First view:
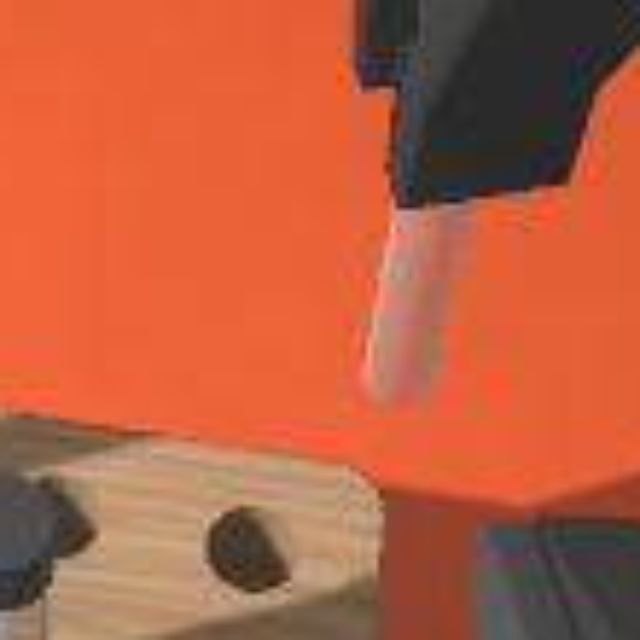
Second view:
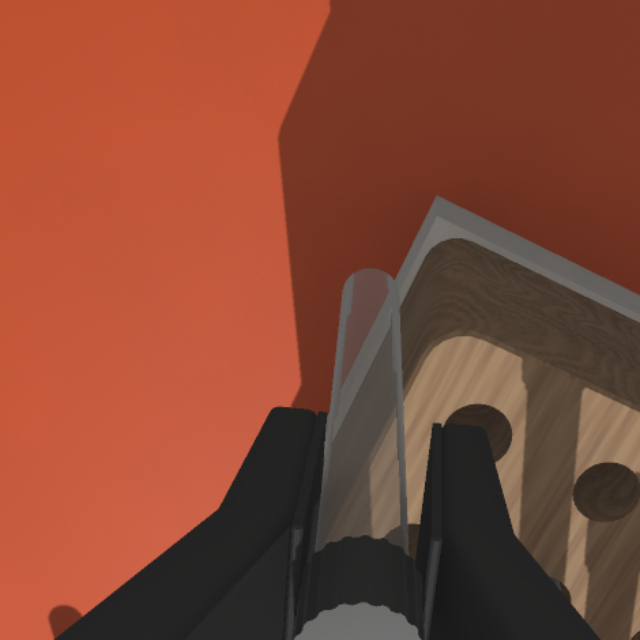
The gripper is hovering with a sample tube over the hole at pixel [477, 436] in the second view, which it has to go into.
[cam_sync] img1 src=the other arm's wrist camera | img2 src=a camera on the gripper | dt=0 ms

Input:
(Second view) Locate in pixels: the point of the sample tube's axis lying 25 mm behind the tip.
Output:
(369, 346)
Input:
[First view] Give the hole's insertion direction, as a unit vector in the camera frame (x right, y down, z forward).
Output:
[0.02, 0.60, 0.80]
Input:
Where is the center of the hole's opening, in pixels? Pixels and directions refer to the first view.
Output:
(252, 548)
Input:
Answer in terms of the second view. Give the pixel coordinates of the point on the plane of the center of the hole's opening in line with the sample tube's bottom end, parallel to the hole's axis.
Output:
(371, 290)
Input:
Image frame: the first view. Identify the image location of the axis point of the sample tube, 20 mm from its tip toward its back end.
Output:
(409, 316)
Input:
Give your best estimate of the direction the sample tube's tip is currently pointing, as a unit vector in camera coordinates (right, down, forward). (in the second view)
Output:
[-0.11, -0.42, 0.90]
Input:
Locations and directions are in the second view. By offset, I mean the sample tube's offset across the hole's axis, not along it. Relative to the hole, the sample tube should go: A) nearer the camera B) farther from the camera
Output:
B
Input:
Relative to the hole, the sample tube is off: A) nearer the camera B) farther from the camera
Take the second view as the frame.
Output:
A
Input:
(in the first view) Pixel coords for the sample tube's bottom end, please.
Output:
(396, 380)
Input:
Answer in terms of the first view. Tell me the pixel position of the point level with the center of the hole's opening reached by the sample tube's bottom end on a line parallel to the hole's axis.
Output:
(394, 386)
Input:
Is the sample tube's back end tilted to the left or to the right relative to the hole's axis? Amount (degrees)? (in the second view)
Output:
2 degrees right
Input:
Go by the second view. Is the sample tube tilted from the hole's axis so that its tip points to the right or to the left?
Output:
left
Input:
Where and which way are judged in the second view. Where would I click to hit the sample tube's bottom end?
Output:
(370, 293)
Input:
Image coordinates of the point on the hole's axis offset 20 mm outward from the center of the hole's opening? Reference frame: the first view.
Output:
(260, 484)
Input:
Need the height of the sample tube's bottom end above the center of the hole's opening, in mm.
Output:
1.8
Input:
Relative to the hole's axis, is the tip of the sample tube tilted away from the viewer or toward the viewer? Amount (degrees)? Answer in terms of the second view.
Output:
2 degrees toward
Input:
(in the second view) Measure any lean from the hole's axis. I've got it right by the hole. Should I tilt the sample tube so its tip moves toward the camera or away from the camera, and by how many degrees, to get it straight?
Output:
Tip away from the camera, 2°
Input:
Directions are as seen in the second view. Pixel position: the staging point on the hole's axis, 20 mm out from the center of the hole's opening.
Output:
(481, 485)
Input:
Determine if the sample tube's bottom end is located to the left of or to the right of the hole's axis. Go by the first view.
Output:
right
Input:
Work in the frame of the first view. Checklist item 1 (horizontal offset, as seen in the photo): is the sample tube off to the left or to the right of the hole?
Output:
Right
